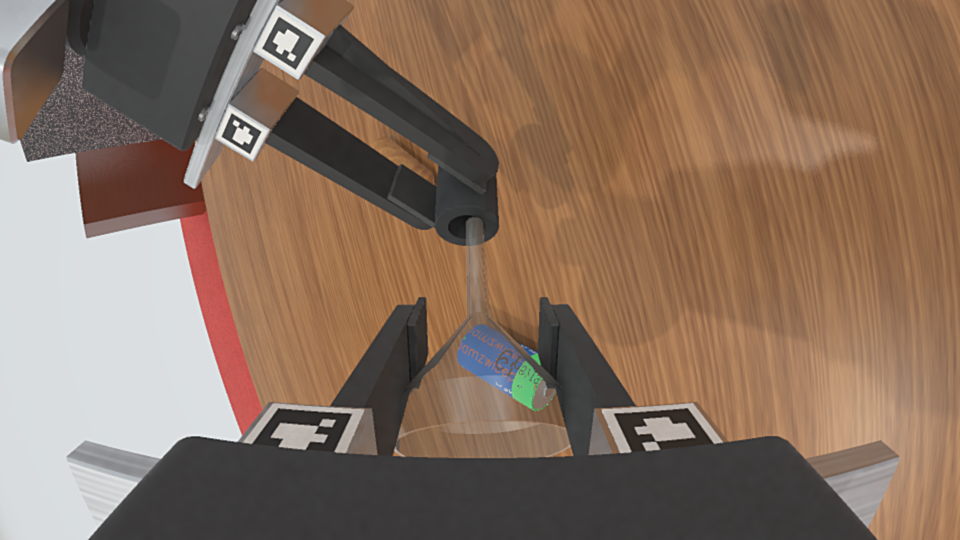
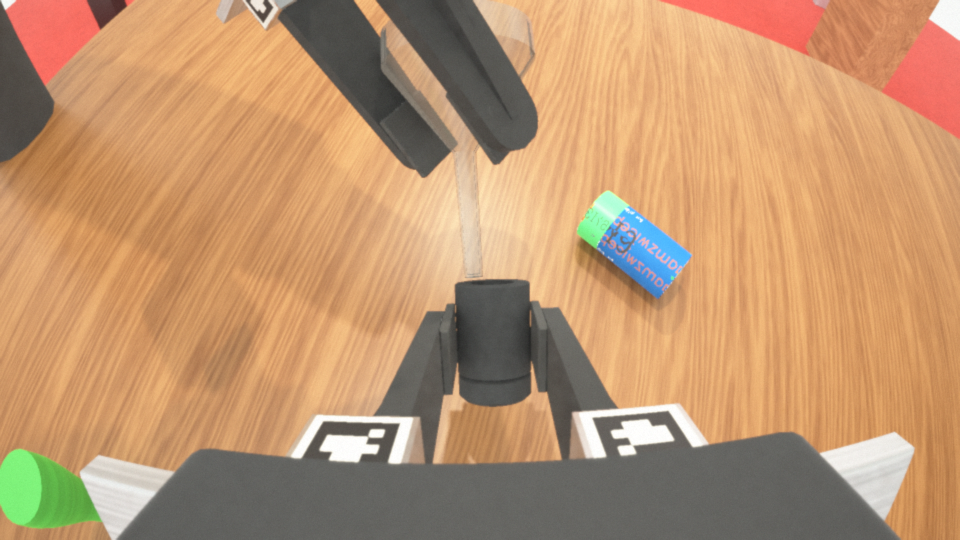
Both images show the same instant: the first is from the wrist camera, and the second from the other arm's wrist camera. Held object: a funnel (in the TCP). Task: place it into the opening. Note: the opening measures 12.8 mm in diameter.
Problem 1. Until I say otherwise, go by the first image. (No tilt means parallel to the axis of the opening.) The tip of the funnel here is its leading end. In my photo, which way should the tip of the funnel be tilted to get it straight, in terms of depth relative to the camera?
Toward the camera
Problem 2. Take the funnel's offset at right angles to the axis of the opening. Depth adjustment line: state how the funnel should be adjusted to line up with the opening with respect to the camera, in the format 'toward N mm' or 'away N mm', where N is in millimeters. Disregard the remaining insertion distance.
away 4.6 mm
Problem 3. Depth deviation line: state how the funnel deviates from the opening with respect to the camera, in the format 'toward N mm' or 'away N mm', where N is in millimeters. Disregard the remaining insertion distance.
toward 4.6 mm
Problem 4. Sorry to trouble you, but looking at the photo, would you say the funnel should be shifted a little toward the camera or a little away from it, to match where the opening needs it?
away
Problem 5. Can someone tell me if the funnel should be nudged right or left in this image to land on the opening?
It should be nudged left.
